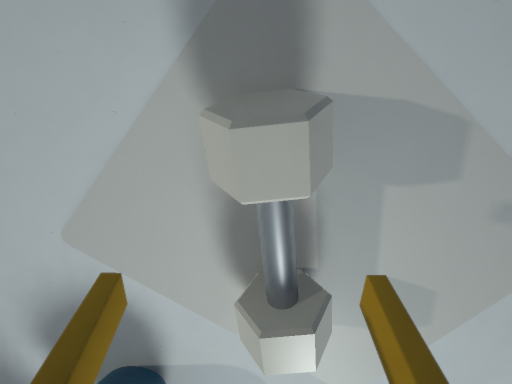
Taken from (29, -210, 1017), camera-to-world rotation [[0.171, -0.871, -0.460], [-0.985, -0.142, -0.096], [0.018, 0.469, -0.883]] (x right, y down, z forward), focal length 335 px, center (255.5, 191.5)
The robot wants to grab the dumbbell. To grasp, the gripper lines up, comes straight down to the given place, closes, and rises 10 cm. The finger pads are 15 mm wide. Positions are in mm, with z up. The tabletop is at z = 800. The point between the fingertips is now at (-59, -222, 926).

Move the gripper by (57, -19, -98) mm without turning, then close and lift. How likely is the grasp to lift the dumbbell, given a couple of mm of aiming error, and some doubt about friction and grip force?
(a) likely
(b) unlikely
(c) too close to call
b

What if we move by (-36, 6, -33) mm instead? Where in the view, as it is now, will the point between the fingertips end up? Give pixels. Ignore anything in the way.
(222, 293)

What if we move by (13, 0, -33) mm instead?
(250, 213)

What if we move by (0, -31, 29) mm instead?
(344, 371)

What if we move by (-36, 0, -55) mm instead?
(236, 266)
